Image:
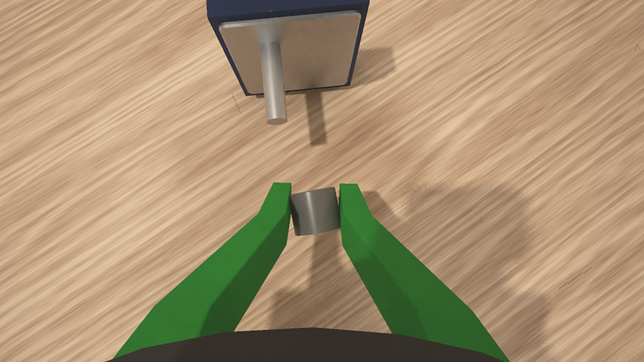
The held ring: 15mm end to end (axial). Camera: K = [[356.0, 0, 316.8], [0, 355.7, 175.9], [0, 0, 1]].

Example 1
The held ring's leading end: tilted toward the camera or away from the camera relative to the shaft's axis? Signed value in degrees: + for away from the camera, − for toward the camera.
-6
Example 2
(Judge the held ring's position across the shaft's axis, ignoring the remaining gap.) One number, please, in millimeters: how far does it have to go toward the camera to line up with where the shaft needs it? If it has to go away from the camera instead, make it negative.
+2.8 mm
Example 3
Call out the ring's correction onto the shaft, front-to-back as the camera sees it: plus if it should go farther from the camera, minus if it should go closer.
-2.8 mm
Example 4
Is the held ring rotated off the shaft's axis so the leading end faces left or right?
Left
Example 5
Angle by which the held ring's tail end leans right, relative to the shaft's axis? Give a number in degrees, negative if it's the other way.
4
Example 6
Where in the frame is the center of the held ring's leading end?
(311, 190)
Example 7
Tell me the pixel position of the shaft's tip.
(277, 121)
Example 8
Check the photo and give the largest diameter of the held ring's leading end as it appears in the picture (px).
48
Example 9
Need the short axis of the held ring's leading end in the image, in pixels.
1
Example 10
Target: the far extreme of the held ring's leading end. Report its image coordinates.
(310, 191)
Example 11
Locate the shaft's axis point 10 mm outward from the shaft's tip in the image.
(279, 147)
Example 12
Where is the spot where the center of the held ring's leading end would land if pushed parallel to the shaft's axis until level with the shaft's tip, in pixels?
(304, 121)
